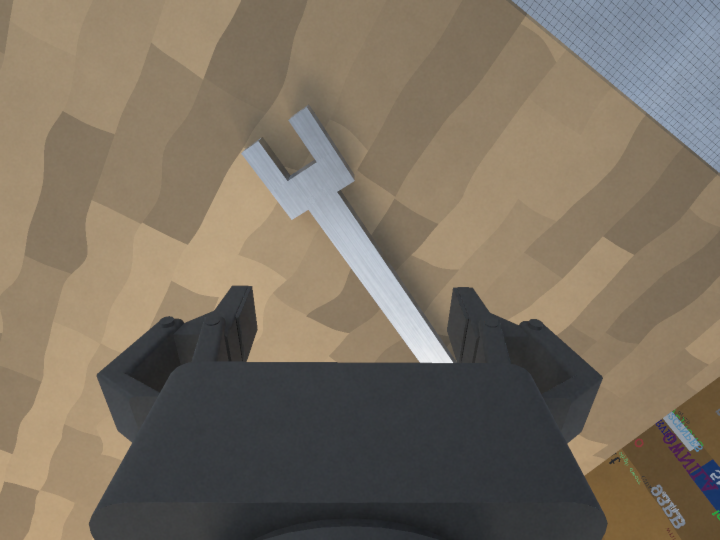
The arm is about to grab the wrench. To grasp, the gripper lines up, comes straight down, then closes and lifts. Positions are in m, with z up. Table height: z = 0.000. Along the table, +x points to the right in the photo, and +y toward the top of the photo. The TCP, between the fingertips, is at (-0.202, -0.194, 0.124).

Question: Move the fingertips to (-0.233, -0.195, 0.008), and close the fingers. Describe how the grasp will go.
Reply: It slips out of the fingers as they lift.
